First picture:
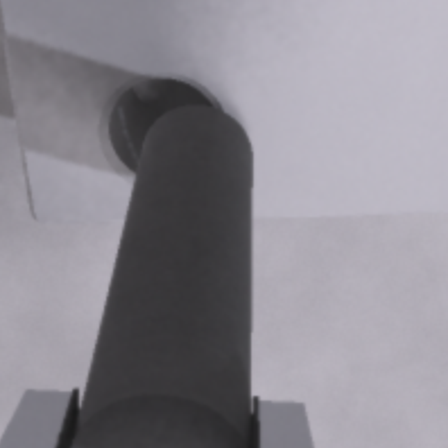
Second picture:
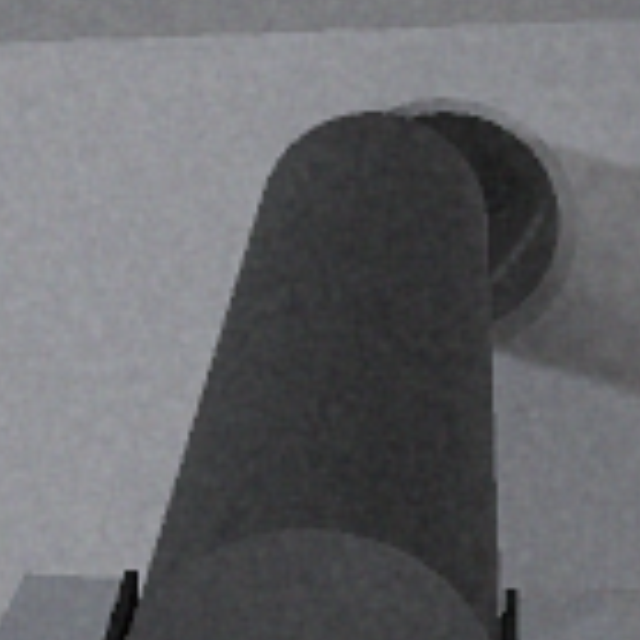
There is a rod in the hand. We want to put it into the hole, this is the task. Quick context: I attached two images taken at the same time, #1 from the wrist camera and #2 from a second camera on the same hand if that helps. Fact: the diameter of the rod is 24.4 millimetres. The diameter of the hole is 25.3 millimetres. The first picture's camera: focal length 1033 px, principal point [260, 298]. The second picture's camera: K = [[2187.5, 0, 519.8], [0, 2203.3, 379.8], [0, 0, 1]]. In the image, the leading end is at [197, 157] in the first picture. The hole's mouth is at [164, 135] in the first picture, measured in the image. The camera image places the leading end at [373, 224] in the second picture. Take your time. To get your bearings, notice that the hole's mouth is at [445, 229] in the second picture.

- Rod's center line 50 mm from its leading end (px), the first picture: [183, 271]
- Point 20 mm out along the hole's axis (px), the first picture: [157, 172]
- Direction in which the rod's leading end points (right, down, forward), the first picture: [0.00, -0.52, 0.85]
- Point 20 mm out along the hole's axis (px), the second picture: [444, 287]
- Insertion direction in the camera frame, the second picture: [-0.02, -0.36, 0.93]
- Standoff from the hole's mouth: 6 mm
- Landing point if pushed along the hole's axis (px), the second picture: [375, 207]
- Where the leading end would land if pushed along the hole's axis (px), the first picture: [199, 146]
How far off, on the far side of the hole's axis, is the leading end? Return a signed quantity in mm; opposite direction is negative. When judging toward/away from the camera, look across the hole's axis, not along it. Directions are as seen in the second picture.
-2
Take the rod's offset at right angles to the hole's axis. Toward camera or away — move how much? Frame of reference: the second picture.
2 mm away from the camera.
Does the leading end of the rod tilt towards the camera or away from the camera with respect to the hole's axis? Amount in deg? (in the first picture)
0°
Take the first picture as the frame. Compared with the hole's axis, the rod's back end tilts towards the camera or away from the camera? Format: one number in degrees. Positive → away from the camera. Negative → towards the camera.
0
